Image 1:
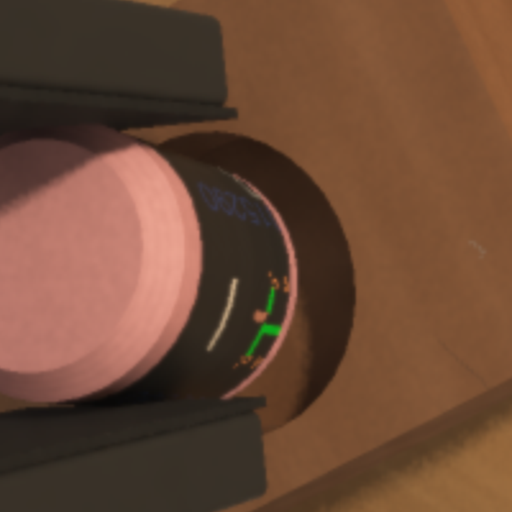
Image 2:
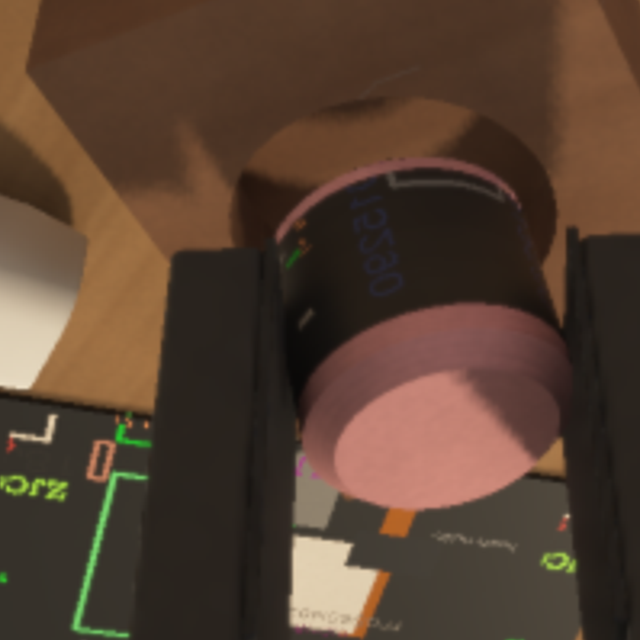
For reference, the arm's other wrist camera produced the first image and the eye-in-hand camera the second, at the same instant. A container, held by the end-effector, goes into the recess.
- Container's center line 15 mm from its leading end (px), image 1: (86, 266)
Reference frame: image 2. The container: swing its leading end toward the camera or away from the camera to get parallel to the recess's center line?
Away
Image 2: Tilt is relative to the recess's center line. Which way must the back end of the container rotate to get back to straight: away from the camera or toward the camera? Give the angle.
Toward the camera, 5°
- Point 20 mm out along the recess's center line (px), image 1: (52, 304)
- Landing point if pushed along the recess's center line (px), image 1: (207, 288)
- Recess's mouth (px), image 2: (394, 223)
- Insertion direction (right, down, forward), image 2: [-0.05, -0.64, 0.76]
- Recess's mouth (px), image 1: (215, 287)
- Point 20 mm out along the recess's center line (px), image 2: (397, 408)
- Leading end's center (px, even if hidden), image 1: (194, 289)
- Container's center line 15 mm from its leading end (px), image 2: (431, 376)
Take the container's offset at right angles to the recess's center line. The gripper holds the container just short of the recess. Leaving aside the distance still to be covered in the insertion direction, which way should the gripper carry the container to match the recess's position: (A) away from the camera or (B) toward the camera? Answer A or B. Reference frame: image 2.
A
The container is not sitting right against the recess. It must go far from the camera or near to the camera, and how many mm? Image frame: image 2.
Far from the camera, by 0.9 mm.
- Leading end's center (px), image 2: (393, 231)
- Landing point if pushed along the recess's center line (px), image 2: (393, 216)
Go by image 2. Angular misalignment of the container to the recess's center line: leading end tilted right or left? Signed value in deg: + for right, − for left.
-10
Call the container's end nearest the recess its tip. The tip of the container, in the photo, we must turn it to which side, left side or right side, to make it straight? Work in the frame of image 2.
right
